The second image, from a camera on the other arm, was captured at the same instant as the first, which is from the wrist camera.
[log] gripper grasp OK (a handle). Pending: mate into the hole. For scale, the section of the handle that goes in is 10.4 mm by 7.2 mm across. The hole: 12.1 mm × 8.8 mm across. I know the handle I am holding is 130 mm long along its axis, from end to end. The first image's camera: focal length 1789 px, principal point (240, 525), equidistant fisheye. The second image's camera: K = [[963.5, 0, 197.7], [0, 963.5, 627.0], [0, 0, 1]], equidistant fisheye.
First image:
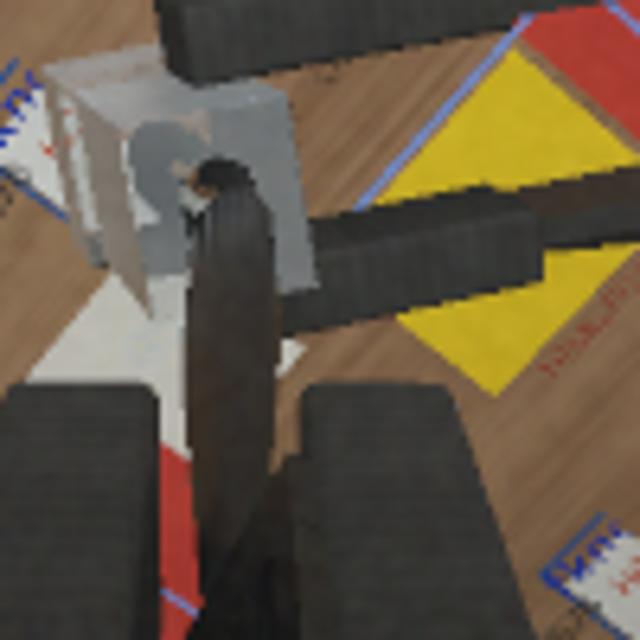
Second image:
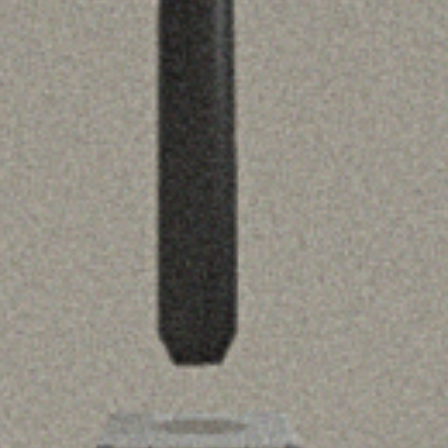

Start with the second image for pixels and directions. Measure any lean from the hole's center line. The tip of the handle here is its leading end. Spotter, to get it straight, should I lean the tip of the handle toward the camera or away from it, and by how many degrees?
Away from the camera, 13°
